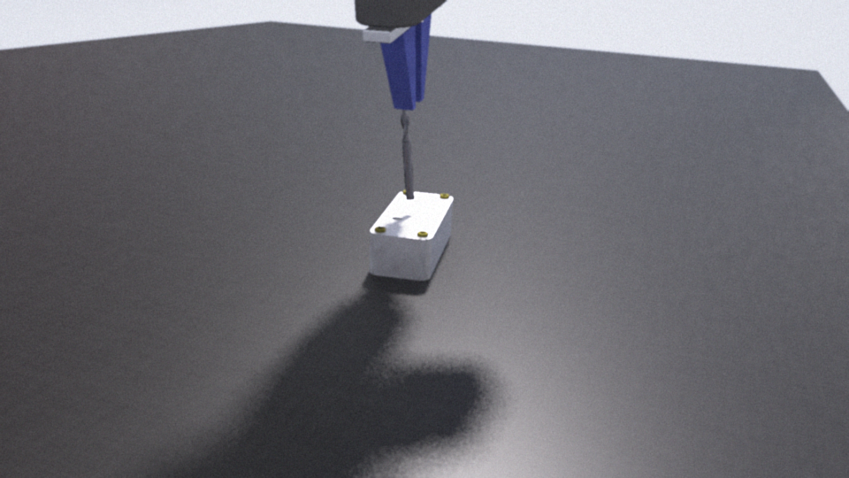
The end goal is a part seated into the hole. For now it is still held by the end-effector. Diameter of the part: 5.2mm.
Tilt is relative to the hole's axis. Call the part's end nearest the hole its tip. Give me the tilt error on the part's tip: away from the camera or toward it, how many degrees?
Toward the camera, 20.0°

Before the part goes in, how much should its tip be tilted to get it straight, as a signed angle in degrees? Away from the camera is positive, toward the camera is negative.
+20.0°

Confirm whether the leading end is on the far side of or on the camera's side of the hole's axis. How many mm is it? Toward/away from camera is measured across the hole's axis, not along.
far side, 11.2 mm

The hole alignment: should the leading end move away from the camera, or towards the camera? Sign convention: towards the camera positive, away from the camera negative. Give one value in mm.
11.2

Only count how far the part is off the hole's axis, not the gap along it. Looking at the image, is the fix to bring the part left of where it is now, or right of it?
The fix is to bring it left.

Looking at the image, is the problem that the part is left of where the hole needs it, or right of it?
It's right of it.

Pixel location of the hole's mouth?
(396, 218)

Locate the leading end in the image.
(410, 200)

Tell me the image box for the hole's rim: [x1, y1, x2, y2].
[391, 216, 402, 220]

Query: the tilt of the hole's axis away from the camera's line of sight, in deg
71.0 degrees

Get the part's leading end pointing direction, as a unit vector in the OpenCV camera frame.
[0.07, 1.00, 0.01]

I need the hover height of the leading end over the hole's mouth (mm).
7.8 mm

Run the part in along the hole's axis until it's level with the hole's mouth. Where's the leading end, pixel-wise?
(409, 212)

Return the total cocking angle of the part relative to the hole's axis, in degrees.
20.9 degrees
